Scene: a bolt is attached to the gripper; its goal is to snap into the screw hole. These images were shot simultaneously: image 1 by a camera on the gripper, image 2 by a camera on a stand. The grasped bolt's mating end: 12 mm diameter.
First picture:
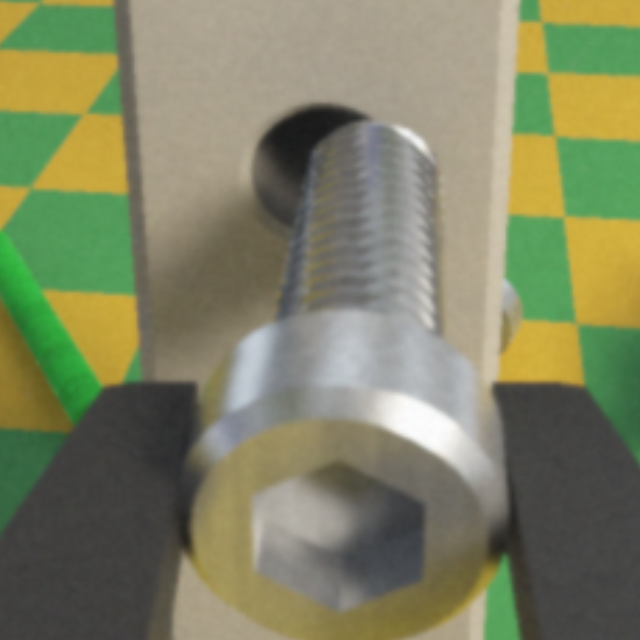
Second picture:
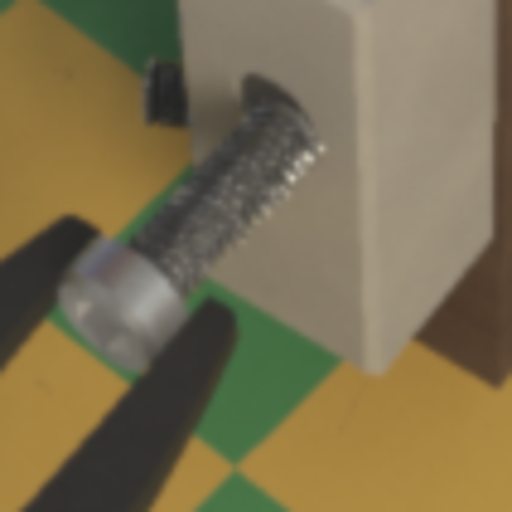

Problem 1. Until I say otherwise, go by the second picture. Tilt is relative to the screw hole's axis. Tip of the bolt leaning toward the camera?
Yes
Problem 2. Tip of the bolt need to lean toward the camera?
No
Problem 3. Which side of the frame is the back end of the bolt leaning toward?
Left
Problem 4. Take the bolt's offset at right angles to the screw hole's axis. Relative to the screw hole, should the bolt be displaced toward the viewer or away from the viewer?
Away from the viewer
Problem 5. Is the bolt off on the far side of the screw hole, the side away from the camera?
No
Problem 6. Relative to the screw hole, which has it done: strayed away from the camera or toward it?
toward
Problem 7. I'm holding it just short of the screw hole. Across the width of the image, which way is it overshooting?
To the right.
